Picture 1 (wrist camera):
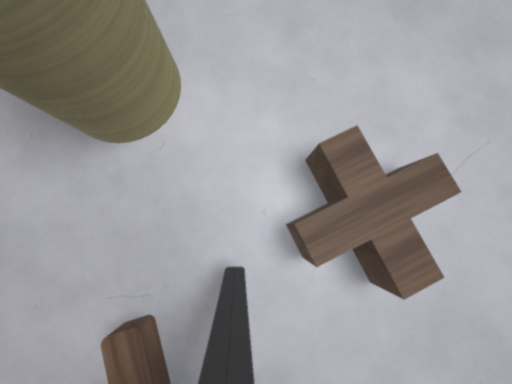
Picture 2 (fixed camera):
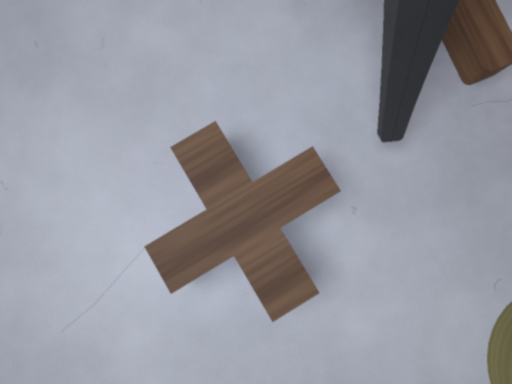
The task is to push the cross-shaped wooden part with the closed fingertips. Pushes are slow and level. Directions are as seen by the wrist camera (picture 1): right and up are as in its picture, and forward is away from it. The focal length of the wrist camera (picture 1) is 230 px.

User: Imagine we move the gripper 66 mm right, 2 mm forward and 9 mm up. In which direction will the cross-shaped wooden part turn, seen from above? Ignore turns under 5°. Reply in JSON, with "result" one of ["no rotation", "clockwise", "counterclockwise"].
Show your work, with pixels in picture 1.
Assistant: The push goes from (235, 269) to (351, 252).
In picture 1, it goes mostly right.
The center of mass is at (364, 209).
The push's line passes below the center of mass.
Pushing right, below the center of mass, turns it counterclockwise.
Answer: {"result": "counterclockwise"}
